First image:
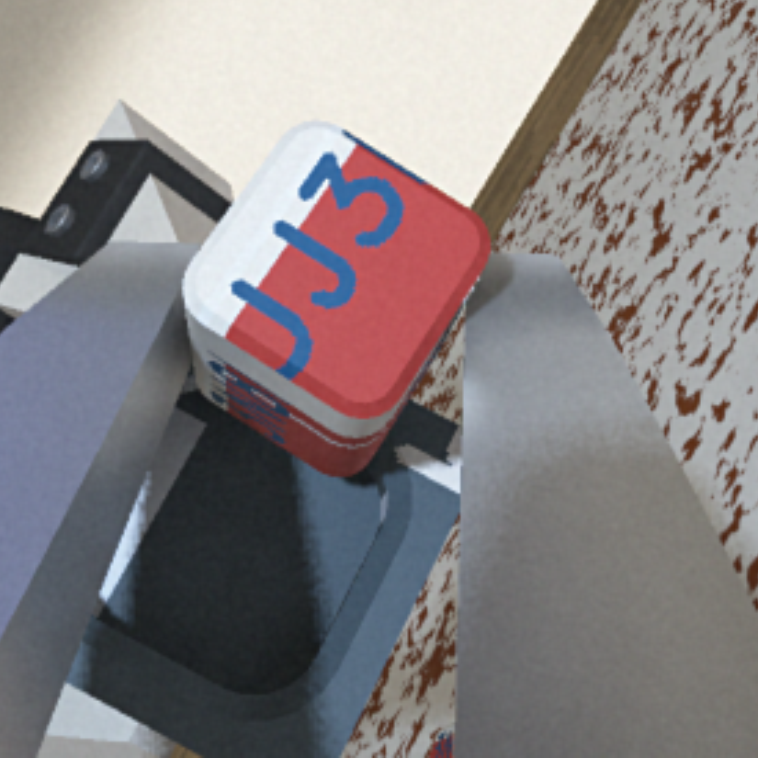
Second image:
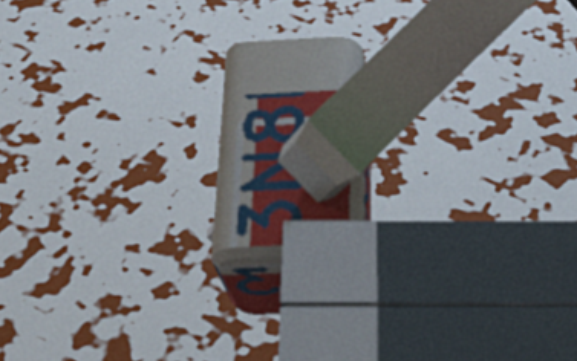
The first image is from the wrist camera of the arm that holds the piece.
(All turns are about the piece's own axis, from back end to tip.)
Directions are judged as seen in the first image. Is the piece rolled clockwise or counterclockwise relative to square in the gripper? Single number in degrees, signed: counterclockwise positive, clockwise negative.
-30

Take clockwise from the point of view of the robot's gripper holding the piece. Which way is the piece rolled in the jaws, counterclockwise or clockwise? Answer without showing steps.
Clockwise

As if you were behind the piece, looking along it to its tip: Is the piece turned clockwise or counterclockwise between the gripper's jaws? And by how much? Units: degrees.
30 deg clockwise

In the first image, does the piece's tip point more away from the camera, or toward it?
Away
